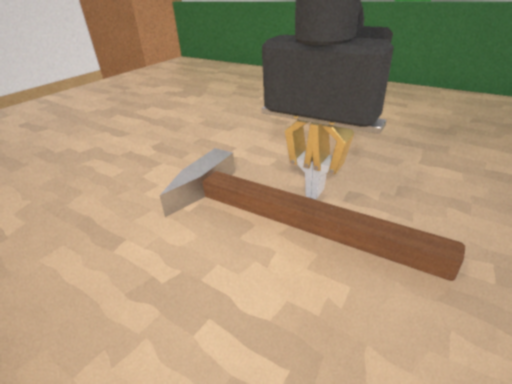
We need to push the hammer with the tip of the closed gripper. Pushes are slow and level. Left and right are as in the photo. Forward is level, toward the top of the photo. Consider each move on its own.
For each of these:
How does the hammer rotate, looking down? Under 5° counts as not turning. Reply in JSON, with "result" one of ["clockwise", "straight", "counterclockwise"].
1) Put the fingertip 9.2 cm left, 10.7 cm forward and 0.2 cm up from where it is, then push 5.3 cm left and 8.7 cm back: {"result": "counterclockwise"}
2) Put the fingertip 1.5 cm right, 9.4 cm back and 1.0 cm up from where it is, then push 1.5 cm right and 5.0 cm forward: {"result": "counterclockwise"}
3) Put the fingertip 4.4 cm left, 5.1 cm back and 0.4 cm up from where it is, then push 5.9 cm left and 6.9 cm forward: {"result": "counterclockwise"}
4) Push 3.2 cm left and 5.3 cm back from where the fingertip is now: {"result": "clockwise"}
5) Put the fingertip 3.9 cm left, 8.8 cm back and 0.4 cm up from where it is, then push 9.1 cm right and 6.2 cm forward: {"result": "counterclockwise"}
